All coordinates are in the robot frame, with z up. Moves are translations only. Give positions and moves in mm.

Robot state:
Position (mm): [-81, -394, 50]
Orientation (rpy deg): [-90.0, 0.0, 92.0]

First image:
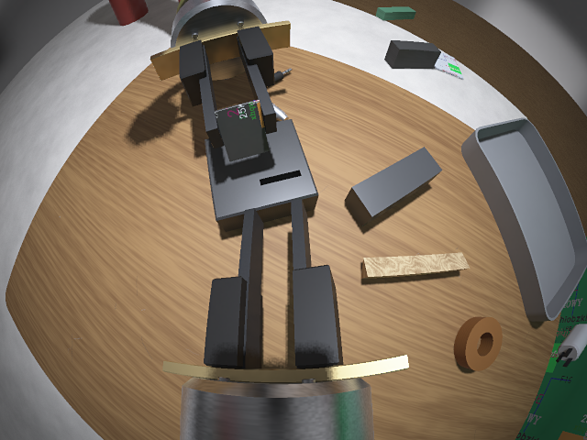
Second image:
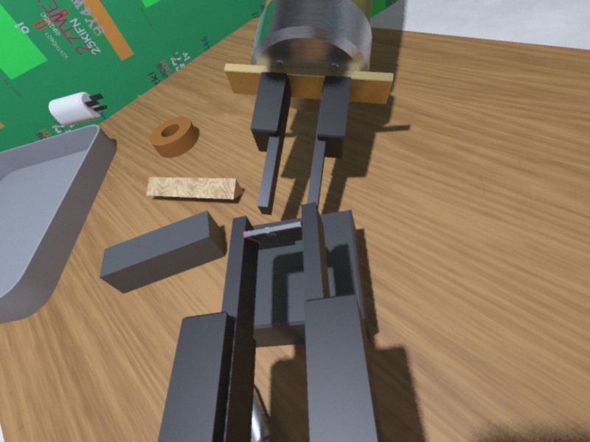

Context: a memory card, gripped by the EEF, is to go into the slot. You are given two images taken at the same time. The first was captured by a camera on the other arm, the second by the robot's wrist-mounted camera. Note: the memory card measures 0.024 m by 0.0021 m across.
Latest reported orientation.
[-90.0, 0.0, 92.0]

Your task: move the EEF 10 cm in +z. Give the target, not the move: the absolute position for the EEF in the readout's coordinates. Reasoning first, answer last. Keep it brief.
Now at [-81, -394, 50]
Move by [0, 0, 100]
x: -81 + 0 = -81
y: -394 + 0 = -394
z: 50 + 100 = 150
Answer: [-81, -394, 150]
